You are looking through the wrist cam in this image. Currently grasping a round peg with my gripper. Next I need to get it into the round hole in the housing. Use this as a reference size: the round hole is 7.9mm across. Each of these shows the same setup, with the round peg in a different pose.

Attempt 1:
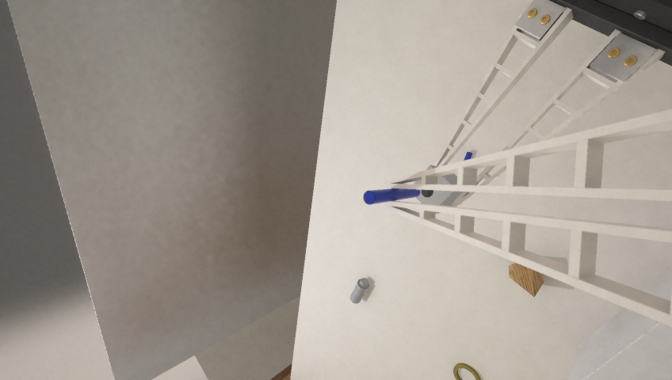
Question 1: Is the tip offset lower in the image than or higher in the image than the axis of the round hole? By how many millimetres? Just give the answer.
1 mm lower

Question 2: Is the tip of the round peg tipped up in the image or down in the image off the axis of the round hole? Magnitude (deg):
3° up
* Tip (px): (415, 191)
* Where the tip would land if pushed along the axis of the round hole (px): (430, 192)
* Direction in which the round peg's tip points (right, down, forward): [0.58, -0.05, 0.81]

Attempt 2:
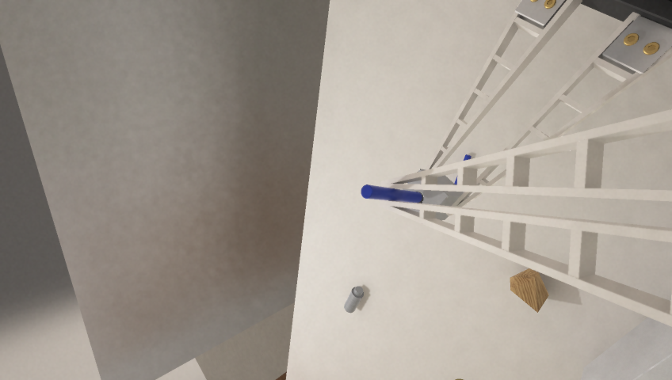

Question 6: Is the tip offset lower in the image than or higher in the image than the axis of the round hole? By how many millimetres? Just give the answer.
1 mm higher

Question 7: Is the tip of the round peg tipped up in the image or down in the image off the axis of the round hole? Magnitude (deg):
2° down
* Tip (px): (417, 197)
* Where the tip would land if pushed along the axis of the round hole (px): (418, 197)
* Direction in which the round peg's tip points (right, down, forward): [0.62, 0.06, 0.78]

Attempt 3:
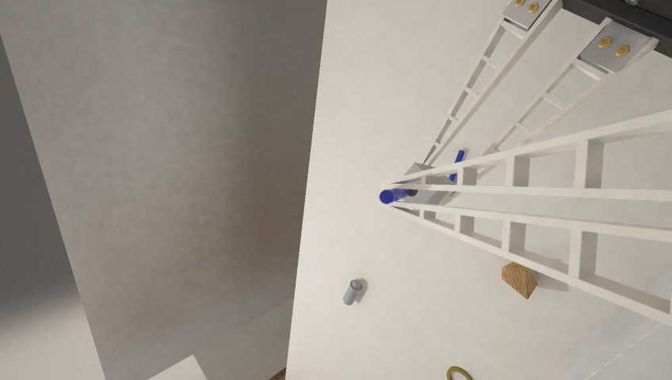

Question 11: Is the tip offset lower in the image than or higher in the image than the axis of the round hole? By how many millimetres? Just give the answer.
2 mm lower

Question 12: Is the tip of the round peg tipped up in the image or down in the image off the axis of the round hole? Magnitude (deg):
2° up
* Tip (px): (403, 192)
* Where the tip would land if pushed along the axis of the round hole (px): (410, 192)
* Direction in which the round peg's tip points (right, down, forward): [0.34, -0.04, 0.94]

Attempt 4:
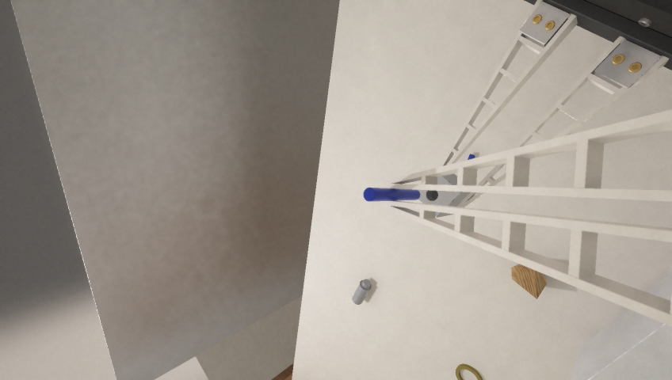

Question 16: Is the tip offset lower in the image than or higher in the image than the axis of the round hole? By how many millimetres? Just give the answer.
0 mm

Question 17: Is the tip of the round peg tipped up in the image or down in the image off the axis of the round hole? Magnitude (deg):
0°
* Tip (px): (415, 194)
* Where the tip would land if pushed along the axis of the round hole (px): (432, 194)
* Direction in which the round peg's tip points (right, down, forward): [0.58, 0.01, 0.81]

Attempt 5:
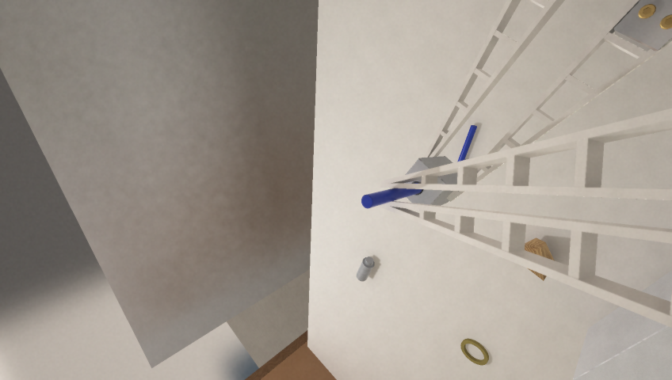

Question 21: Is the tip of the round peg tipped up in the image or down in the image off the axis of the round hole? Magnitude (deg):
0°
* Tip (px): (417, 188)
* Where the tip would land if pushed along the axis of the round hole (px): (417, 188)
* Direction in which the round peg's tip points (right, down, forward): [0.61, -0.12, 0.78]
